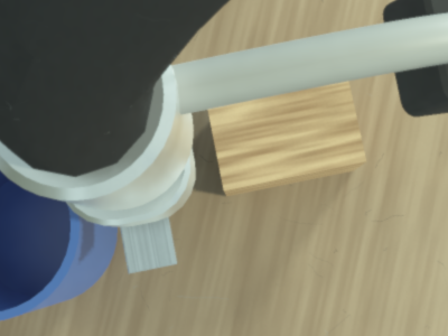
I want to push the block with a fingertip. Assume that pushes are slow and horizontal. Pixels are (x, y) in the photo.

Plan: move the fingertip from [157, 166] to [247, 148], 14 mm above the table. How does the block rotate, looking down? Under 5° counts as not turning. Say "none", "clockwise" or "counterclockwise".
none
